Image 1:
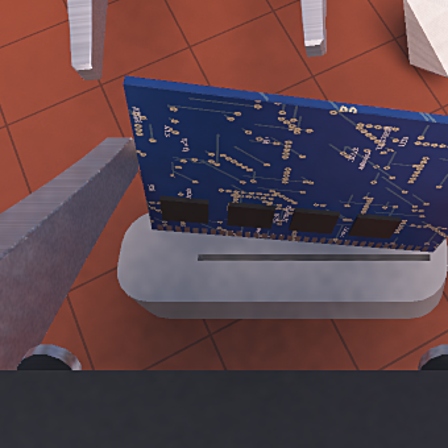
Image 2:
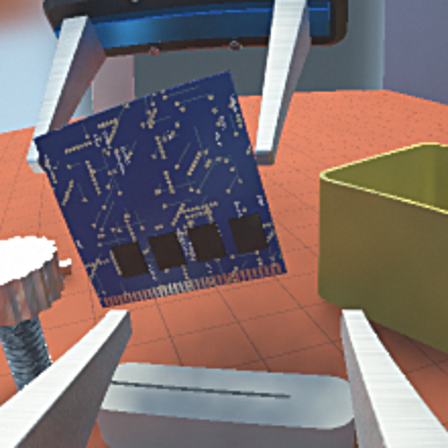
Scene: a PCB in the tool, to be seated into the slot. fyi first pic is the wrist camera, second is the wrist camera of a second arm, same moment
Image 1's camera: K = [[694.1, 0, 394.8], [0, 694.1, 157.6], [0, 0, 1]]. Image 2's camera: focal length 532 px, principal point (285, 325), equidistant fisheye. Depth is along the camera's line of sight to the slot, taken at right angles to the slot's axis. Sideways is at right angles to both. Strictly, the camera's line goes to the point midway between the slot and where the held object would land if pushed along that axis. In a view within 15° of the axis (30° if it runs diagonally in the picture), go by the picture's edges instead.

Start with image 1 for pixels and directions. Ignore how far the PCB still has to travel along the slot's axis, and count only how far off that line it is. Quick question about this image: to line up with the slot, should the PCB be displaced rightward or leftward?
It should be displaced rightward.

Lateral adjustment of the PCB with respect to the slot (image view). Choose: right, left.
Right

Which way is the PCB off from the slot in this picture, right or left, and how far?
Left, 2.3 mm

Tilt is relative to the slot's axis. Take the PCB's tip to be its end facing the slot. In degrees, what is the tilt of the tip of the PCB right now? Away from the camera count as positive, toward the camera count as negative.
+5.1°

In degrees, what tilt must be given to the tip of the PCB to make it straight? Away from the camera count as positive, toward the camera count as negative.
-5.1°

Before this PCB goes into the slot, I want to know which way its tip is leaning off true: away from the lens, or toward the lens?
Away from the lens

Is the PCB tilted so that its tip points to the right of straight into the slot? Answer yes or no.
no

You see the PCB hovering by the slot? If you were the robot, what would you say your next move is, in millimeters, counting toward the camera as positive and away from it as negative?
-7.1 mm

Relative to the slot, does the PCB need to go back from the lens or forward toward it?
Back from the lens, 7.1 mm.

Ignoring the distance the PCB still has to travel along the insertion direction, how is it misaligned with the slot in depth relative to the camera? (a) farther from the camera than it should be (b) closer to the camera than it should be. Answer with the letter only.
b
